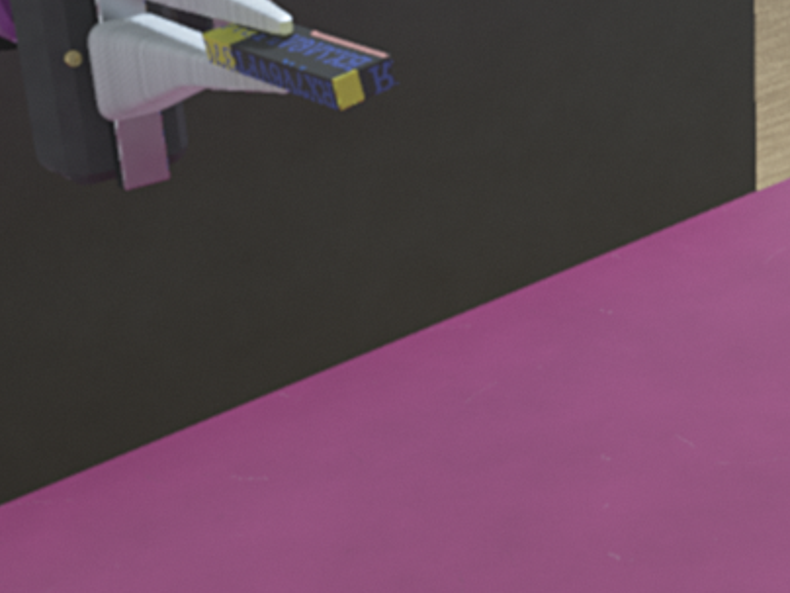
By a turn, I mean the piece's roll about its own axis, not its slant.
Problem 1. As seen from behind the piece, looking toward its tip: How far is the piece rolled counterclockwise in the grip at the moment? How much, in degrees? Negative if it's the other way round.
-10.1
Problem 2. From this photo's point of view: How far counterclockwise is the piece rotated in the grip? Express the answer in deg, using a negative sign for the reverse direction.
+10.1
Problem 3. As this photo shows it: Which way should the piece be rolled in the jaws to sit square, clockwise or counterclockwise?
clockwise
